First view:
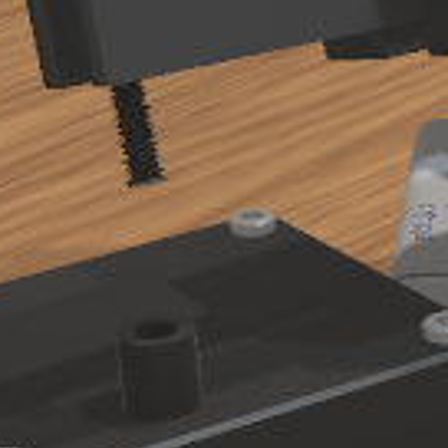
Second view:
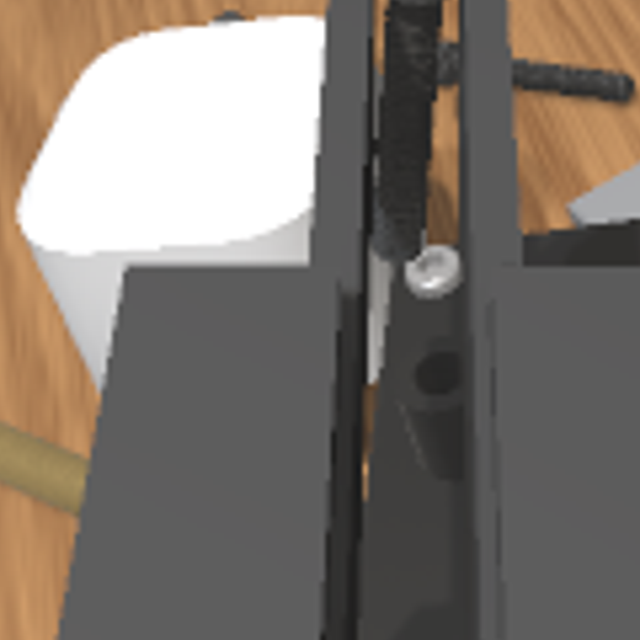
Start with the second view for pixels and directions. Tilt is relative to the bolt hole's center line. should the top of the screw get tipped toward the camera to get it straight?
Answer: no
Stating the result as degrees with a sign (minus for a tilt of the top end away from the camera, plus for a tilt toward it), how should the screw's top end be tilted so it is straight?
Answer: -8.2°
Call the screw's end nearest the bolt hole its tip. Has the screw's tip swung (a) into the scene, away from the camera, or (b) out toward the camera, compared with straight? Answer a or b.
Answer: a
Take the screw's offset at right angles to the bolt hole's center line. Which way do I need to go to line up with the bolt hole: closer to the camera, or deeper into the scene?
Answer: Deeper into the scene.
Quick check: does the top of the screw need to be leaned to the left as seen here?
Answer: Yes.
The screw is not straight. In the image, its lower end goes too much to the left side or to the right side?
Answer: left
